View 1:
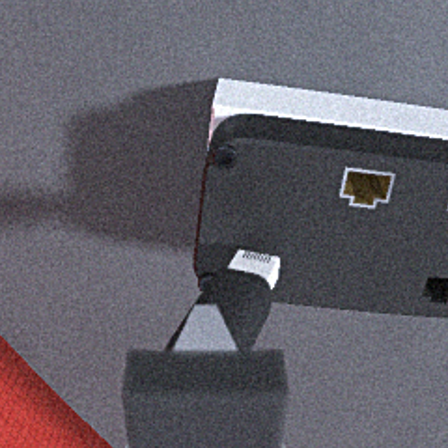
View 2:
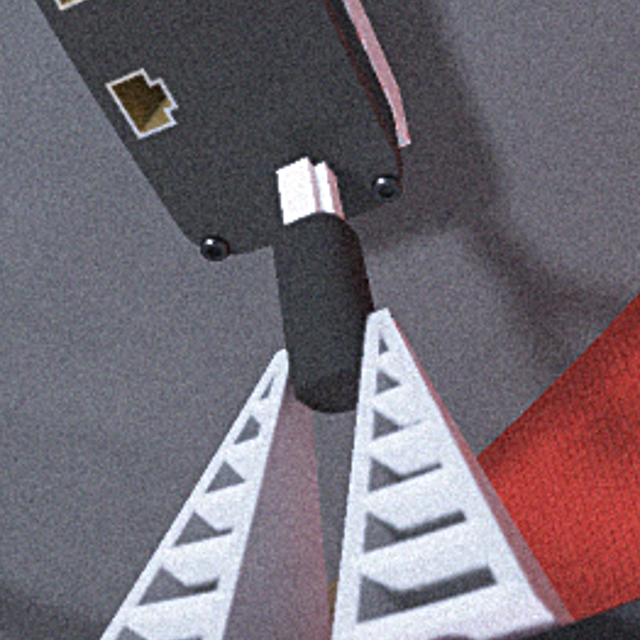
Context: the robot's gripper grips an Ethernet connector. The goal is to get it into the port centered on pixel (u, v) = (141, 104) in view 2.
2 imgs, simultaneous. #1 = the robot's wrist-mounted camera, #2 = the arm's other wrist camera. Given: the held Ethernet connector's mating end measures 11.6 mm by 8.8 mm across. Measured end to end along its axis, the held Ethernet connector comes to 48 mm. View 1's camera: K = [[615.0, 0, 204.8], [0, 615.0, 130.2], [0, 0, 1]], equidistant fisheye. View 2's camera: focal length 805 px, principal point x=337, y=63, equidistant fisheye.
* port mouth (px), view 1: x=367, y=185
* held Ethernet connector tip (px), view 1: x=258, y=262
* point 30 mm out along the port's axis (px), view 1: x=385, y=244
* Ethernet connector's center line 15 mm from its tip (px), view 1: x=242, y=292
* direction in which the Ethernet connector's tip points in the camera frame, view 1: [0.36, -0.33, 0.87]
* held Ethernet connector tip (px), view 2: x=305, y=179
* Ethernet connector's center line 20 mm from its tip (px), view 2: x=319, y=259
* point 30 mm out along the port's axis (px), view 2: x=111, y=192
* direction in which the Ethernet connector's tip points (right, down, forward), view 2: [-0.15, -0.66, 0.74]
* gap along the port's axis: 6.3 mm
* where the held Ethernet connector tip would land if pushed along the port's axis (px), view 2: x=305, y=161
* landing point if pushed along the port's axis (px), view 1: x=259, y=250
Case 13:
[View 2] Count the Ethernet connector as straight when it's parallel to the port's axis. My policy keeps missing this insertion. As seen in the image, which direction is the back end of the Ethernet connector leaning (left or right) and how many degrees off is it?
Right, 9 degrees
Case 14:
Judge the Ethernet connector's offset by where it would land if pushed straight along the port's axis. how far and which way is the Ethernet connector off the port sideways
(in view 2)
35.5 mm right
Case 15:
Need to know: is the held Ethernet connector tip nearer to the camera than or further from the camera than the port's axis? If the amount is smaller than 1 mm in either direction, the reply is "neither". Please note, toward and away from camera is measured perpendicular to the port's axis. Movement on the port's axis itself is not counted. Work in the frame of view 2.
further
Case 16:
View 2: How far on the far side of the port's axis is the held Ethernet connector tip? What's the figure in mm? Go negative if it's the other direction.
7.5
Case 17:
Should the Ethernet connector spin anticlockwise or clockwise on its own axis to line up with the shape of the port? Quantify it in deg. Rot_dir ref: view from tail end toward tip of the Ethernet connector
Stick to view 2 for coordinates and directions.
6° clockwise
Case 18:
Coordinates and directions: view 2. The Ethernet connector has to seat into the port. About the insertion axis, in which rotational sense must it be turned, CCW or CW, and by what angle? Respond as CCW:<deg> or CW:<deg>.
CW:6
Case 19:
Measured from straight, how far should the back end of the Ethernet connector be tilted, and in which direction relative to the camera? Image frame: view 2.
13°, toward the camera
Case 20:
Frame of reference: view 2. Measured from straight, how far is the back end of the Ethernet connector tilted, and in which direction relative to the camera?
13°, away from the camera
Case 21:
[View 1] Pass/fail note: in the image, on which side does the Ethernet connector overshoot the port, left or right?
Left
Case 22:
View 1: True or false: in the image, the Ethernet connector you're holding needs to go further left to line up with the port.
False
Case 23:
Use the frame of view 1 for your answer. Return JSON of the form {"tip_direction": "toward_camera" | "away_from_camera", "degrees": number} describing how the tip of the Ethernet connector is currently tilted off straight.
{"tip_direction": "away_from_camera", "degrees": 4}
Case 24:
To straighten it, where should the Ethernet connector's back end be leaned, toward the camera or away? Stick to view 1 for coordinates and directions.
It should be leaned away from the camera.
